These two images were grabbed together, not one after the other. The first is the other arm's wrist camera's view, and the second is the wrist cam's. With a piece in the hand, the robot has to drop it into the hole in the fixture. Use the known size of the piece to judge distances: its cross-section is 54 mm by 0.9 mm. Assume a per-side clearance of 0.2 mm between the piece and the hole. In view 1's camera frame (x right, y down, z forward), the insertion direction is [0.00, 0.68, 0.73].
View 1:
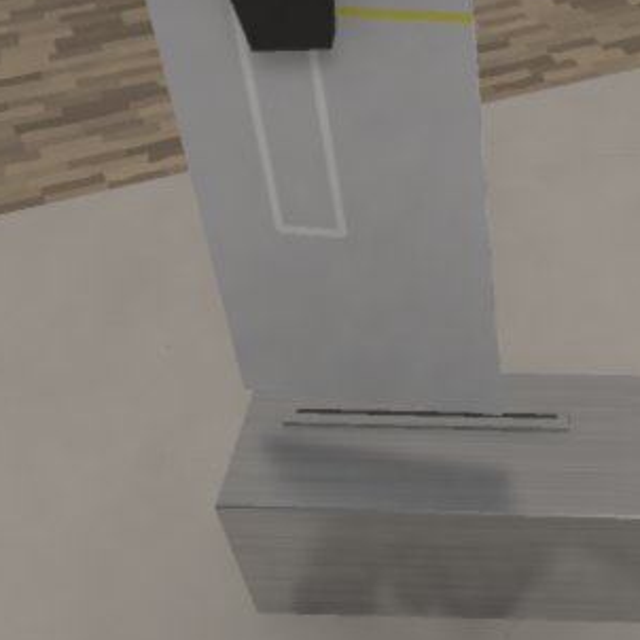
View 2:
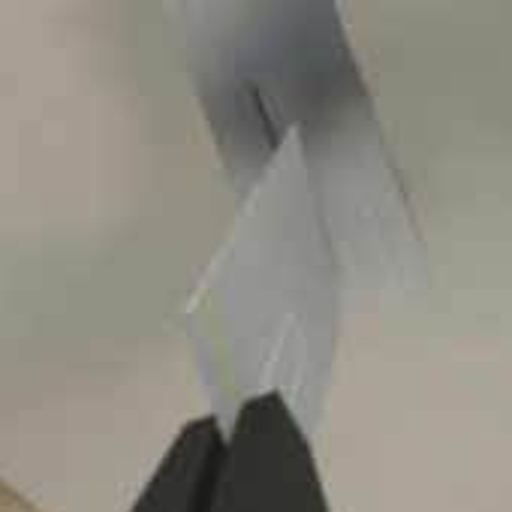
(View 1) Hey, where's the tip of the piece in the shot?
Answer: [371, 401]
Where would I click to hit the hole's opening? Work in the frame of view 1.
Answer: [426, 413]
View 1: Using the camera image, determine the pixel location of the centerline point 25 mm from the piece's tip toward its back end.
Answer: [354, 296]
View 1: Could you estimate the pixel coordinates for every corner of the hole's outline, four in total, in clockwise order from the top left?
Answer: [302, 408], [552, 414], [552, 418], [300, 413]
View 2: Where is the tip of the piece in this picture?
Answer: [318, 229]
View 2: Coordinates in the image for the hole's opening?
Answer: [291, 187]
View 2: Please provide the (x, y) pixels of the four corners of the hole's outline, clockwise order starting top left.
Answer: [250, 89], [256, 87], [330, 278], [325, 280]
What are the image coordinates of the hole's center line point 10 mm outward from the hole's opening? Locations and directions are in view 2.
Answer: [290, 201]
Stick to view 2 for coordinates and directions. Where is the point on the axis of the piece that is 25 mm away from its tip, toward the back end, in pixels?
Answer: [300, 278]
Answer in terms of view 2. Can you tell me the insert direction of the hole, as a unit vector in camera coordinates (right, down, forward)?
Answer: [0.00, -0.30, 0.95]
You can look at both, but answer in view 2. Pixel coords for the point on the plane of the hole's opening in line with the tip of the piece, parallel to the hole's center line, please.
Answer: [319, 218]
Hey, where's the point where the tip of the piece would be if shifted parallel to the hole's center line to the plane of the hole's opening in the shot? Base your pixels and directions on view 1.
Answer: [376, 425]
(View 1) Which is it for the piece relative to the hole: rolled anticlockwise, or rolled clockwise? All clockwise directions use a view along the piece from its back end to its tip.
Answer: Clockwise
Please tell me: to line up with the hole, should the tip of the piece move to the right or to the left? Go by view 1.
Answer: Right
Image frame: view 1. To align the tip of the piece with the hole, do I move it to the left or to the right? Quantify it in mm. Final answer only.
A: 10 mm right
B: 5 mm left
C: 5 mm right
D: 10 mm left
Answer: A
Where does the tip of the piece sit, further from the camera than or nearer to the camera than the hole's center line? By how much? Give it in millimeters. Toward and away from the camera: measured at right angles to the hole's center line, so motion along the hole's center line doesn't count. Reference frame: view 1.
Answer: 1 mm nearer
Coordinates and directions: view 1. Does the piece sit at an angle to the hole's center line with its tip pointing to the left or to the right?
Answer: Left
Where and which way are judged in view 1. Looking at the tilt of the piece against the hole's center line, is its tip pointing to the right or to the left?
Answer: Left
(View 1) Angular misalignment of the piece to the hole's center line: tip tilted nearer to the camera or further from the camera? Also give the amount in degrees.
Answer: 8.5° nearer
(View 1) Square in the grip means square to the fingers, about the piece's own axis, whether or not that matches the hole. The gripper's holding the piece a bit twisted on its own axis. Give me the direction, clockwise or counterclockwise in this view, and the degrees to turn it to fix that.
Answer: Counterclockwise, 13.0°
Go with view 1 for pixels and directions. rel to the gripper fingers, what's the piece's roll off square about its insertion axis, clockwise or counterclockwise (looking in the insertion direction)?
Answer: clockwise
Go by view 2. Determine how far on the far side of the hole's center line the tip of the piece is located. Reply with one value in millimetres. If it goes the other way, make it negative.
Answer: +8
